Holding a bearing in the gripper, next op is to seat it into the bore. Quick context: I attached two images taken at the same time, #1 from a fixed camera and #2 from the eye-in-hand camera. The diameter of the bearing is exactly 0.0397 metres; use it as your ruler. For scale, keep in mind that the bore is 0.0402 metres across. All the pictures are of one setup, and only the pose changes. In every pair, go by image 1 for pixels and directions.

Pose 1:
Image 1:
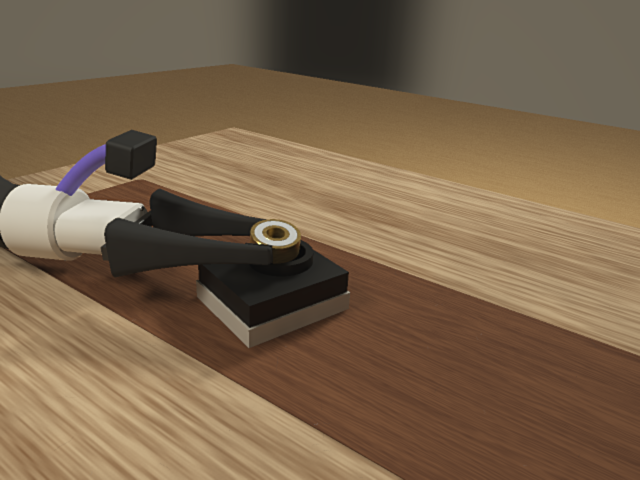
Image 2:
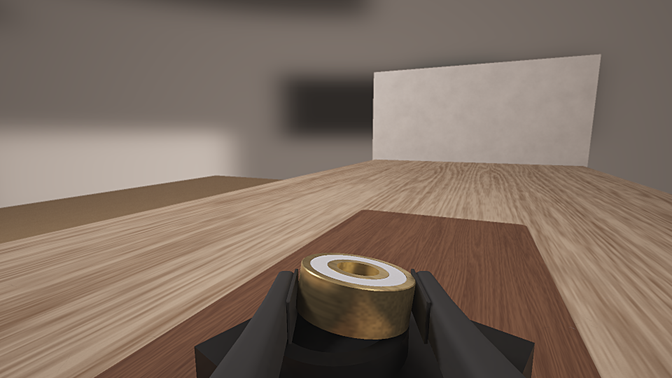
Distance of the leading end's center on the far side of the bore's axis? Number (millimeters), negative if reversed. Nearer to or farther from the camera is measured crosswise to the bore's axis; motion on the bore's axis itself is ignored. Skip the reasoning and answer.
-4.8
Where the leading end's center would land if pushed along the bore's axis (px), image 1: (274, 252)
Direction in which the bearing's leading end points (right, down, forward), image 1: [-0.14, 0.81, 0.57]

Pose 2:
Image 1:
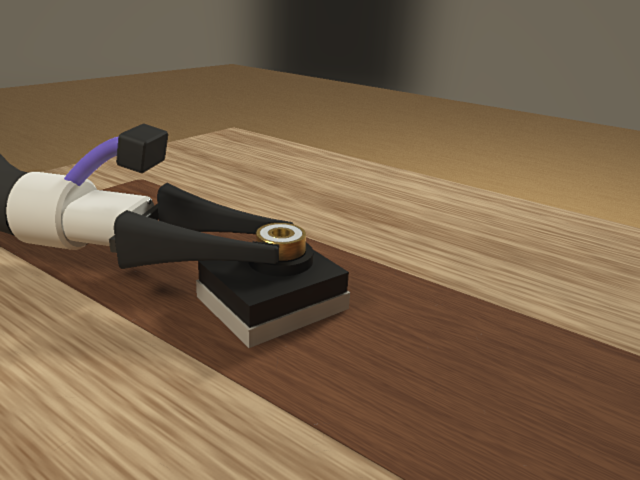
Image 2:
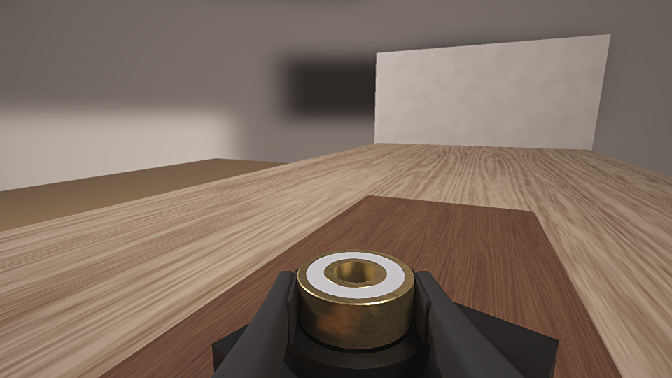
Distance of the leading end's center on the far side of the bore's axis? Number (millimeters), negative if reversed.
0.0
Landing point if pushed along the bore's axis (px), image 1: (280, 250)
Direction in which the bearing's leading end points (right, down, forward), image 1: [-0.05, 0.90, 0.43]

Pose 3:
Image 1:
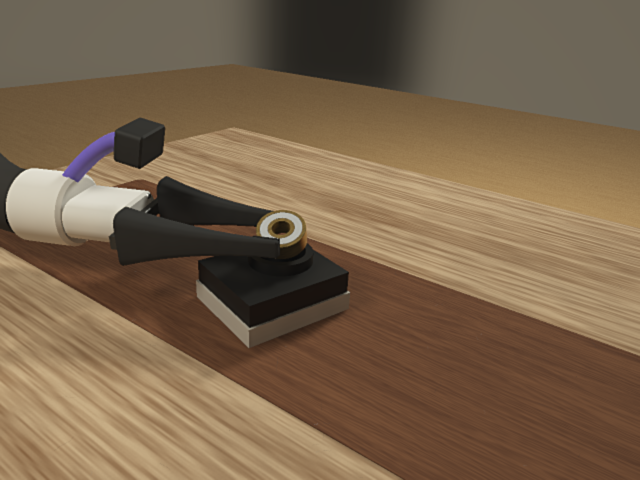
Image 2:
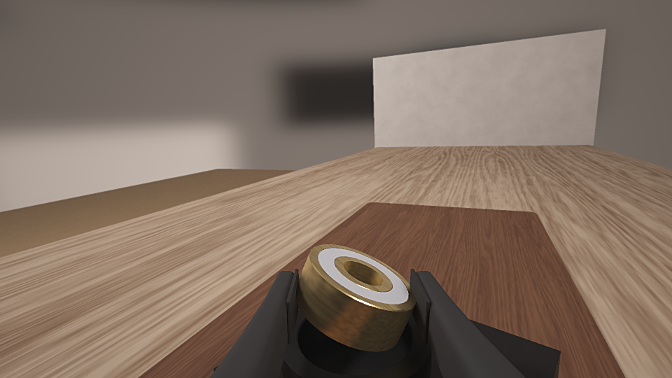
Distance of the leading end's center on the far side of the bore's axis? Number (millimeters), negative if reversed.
1.9
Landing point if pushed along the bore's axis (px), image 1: (282, 249)
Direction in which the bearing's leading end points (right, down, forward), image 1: [0.04, 0.65, 0.76]

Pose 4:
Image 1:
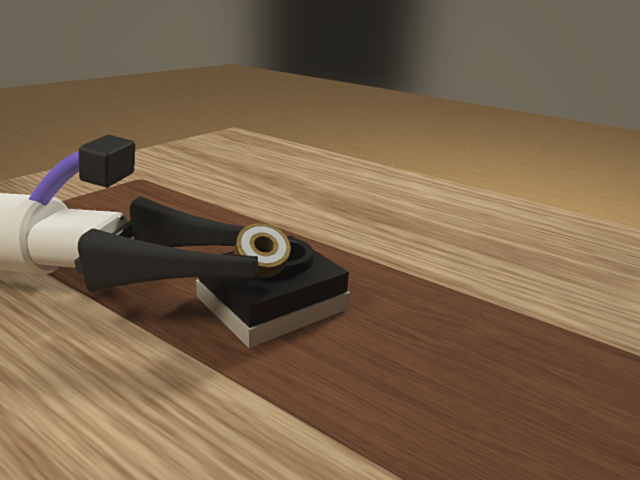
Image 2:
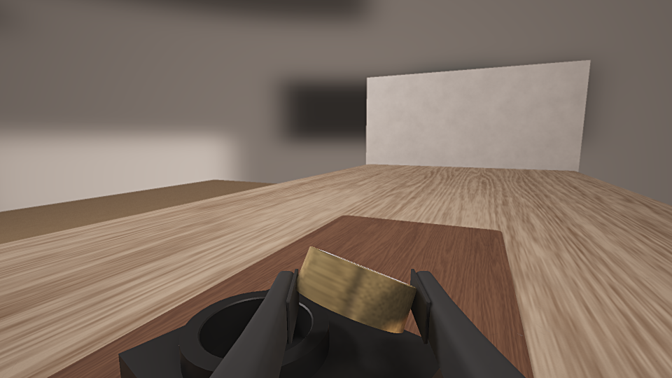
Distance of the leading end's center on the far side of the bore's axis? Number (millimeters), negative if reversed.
-29.7
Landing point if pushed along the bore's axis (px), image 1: (260, 267)
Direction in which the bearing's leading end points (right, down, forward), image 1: [-0.28, 0.60, 0.75]

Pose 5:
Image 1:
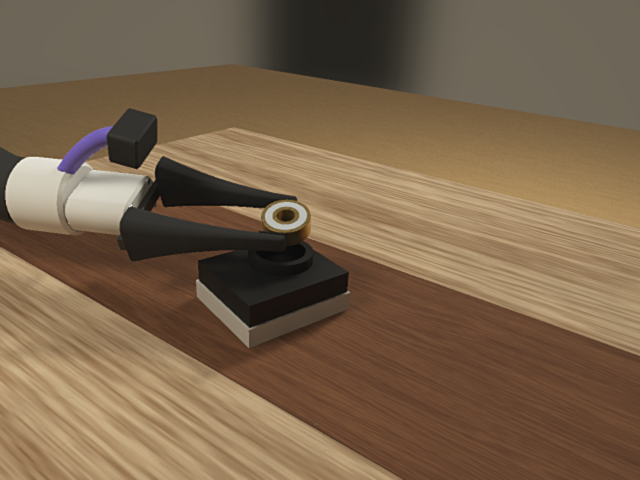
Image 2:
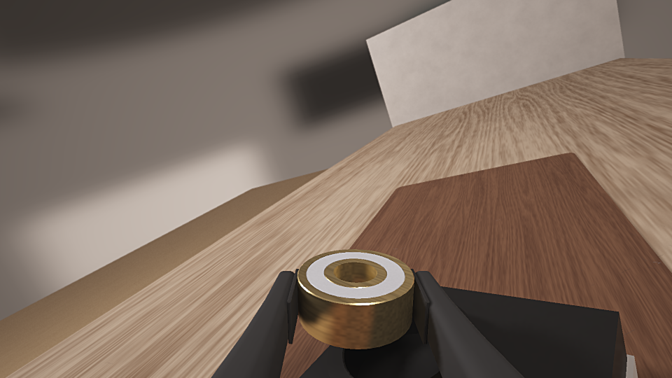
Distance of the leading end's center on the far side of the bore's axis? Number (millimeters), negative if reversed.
10.1
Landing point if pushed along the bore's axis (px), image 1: (286, 244)
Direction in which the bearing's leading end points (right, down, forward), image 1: [0.00, 0.72, 0.70]
